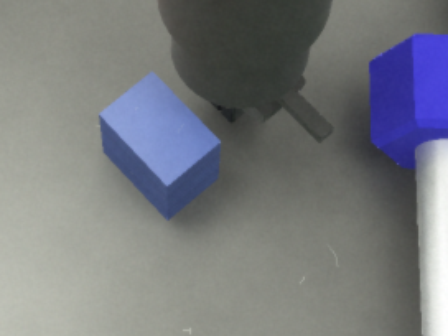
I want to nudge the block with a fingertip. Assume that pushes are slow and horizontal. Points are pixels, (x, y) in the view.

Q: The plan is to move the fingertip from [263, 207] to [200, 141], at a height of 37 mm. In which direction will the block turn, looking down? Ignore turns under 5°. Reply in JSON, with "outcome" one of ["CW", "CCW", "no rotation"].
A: {"outcome": "CCW"}
